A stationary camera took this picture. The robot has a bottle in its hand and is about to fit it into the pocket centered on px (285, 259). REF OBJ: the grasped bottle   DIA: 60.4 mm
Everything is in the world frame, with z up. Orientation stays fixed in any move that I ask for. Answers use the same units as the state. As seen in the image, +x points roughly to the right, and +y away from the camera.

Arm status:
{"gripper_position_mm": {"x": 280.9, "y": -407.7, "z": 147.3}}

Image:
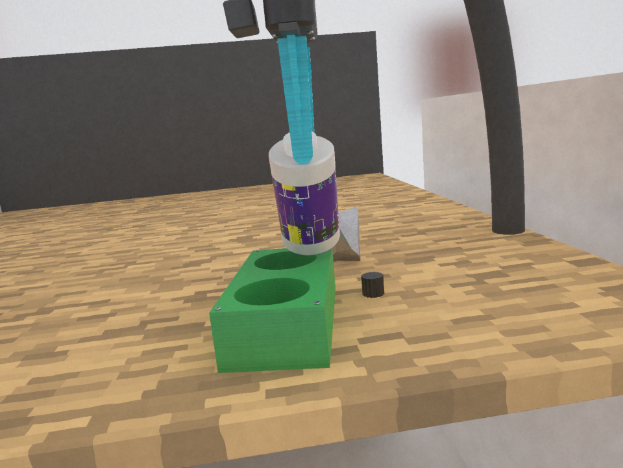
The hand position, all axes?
{"x": 280.9, "y": -407.7, "z": 147.3}
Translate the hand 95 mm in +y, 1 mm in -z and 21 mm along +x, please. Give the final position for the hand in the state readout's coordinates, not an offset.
{"x": 301.9, "y": -312.7, "z": 146.3}
